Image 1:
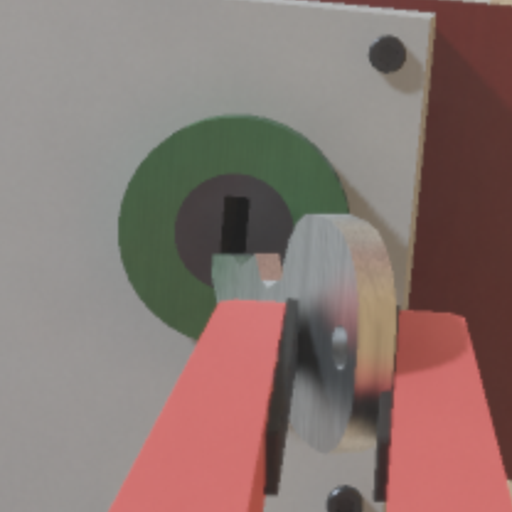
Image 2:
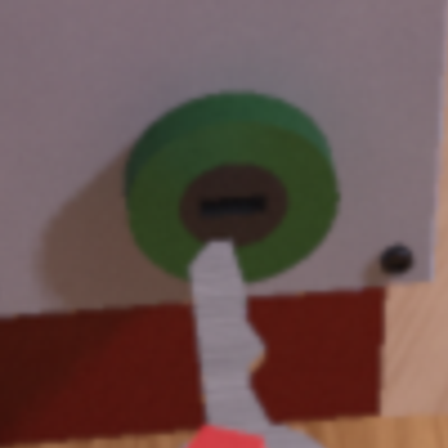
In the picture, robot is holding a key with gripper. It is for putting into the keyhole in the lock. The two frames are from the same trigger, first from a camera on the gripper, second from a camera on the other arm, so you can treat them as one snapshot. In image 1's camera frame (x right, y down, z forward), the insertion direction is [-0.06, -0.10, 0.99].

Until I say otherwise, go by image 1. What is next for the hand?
Tilt the key's tail end 20.8° left and 2.1° toward the top of the picture, pivoting on its leading end. Shift the key 0.7 mm right and 2.6 mm toward the top of the picture. Then guide it straight in.
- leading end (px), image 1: (223, 264)
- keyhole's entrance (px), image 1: (234, 232)
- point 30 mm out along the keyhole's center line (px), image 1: (212, 271)
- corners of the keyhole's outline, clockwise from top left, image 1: (224, 195), (250, 197), (243, 269), (218, 267)
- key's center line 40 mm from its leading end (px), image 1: (345, 338)
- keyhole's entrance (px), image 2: (233, 206)
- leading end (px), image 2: (220, 246)
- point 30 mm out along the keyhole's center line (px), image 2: (263, 364)
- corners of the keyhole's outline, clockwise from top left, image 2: (200, 199), (267, 194), (267, 212), (200, 217)
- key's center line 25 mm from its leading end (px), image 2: (242, 426)
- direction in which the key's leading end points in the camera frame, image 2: [-0.12, -0.88, 0.46]
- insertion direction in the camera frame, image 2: [-0.13, -0.65, 0.74]
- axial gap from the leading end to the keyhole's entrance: 8.2 mm
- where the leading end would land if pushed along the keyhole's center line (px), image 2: (213, 204)
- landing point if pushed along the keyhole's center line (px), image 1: (228, 254)
